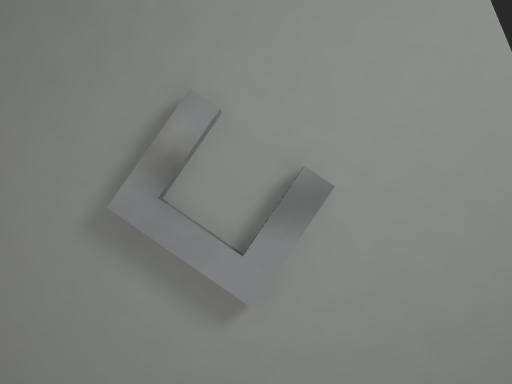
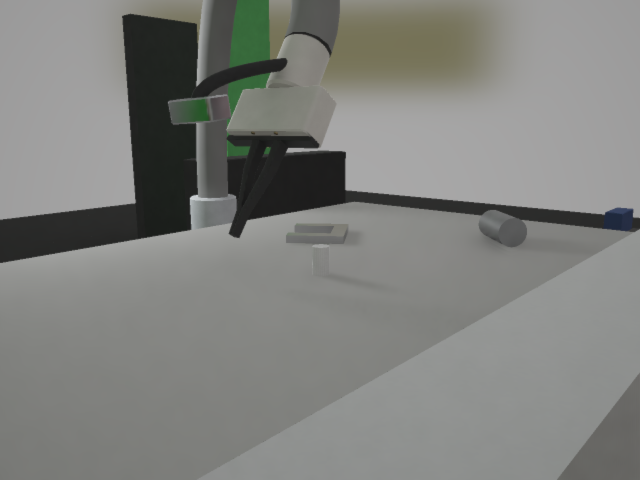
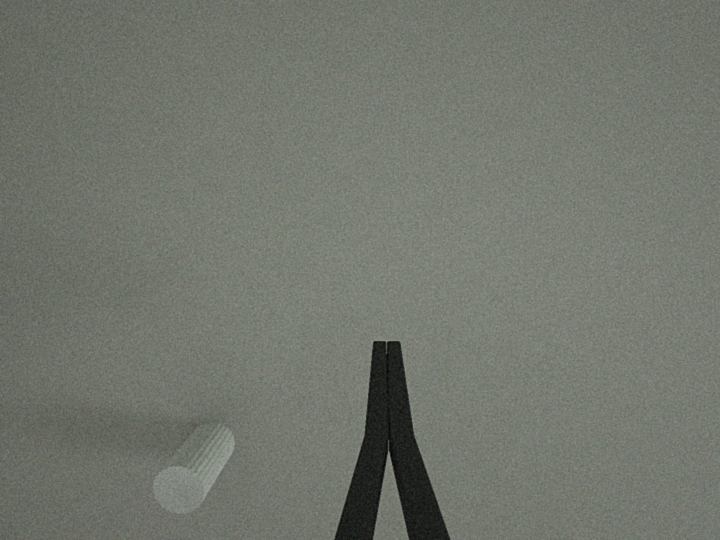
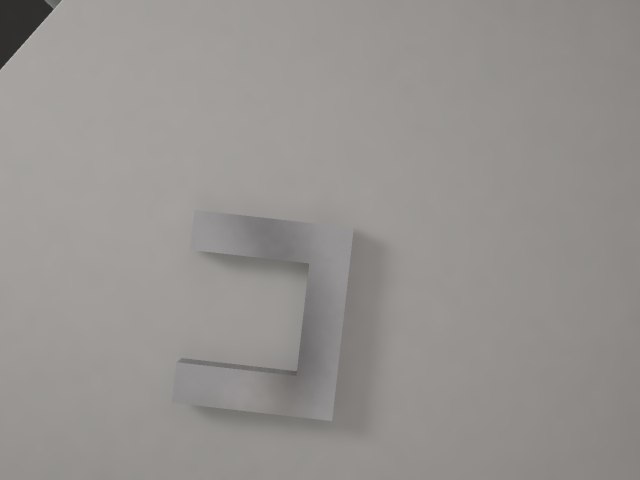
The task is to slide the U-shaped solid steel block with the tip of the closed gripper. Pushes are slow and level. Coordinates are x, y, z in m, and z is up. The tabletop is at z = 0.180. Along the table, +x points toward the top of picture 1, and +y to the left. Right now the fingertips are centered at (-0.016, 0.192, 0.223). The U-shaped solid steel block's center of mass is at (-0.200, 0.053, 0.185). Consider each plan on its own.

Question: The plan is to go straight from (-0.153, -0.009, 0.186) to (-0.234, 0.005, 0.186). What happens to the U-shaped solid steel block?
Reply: It slides, and turns clockwise by about 35° (seen from above).

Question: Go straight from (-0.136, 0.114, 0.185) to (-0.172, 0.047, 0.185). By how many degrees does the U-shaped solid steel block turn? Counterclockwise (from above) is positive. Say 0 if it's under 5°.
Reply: -24

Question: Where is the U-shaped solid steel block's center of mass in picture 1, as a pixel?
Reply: (213, 208)

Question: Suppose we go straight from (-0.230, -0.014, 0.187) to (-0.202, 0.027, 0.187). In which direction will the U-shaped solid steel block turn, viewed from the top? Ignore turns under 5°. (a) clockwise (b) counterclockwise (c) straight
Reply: b

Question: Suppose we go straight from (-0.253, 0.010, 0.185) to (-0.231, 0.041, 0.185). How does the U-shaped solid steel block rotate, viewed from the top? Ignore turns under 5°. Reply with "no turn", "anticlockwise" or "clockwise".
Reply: clockwise

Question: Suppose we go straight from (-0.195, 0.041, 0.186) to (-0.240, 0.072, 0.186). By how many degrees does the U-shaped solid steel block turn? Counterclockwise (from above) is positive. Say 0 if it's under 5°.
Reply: -21

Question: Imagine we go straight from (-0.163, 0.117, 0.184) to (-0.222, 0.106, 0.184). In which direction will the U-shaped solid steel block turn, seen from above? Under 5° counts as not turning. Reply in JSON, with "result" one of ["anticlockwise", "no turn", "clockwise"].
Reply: {"result": "anticlockwise"}

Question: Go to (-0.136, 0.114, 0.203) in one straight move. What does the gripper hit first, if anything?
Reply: Nothing

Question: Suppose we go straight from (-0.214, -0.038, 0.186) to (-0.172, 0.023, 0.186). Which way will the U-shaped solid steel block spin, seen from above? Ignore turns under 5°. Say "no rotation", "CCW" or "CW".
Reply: CCW

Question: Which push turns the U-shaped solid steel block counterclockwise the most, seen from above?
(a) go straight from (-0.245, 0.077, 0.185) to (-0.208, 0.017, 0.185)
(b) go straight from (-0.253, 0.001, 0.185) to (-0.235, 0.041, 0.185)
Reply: (a)

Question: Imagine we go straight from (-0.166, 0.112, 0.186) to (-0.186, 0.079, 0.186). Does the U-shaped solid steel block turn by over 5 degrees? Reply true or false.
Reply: false

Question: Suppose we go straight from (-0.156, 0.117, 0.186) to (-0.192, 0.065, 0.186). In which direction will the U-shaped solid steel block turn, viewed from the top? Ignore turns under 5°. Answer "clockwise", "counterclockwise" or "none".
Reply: none

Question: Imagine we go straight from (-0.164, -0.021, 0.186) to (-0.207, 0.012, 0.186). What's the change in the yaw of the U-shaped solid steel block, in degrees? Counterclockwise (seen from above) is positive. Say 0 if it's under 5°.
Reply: -22
